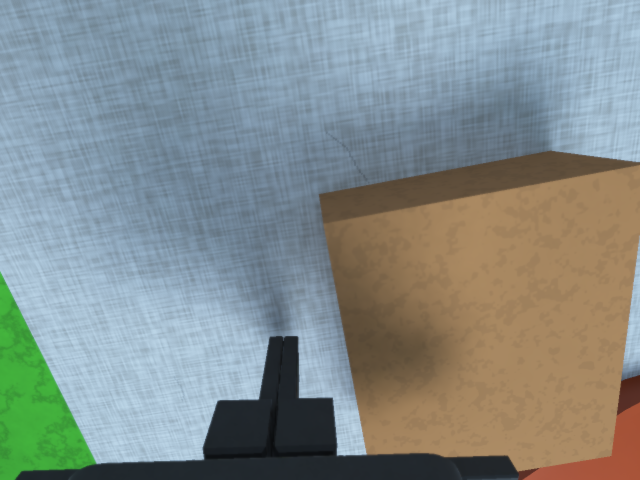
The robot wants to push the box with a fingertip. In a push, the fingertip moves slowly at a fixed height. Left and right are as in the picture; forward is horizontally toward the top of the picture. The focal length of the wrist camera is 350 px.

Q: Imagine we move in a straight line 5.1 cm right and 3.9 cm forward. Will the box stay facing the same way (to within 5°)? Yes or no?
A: No

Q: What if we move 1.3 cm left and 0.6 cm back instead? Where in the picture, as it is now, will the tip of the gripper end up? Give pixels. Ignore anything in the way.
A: [252, 372]

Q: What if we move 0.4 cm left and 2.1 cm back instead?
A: [276, 400]

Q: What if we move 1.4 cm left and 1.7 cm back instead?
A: [251, 393]
